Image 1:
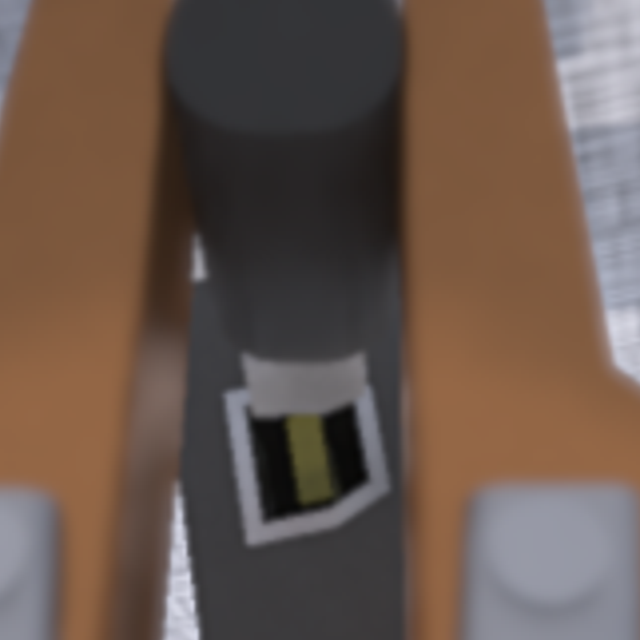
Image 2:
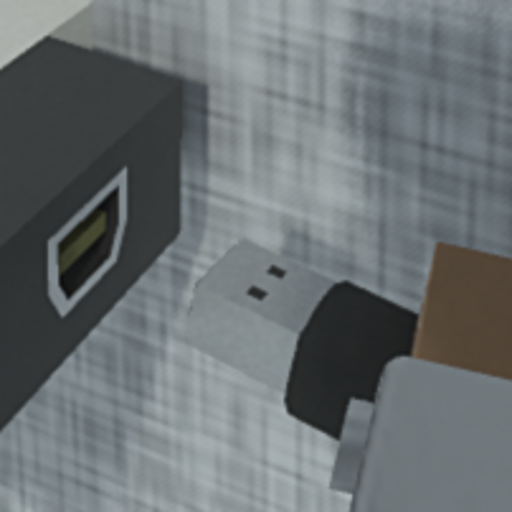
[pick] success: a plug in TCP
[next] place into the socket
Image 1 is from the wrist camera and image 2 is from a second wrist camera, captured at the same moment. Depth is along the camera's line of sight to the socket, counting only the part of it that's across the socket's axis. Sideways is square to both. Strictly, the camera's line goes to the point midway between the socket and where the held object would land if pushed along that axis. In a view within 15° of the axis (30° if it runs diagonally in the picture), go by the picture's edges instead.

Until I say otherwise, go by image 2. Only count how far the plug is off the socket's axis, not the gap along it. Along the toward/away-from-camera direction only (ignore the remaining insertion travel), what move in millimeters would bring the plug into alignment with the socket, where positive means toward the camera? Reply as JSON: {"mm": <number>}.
{"mm": 2.8}
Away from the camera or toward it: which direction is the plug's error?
Away from the camera.
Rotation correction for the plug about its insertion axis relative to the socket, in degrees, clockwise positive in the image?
-10.4
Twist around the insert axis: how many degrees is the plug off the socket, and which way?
10.4°, clockwise
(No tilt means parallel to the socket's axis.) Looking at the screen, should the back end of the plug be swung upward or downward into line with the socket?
upward
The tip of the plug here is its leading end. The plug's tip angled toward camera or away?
toward
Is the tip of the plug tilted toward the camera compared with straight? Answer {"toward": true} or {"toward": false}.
{"toward": true}
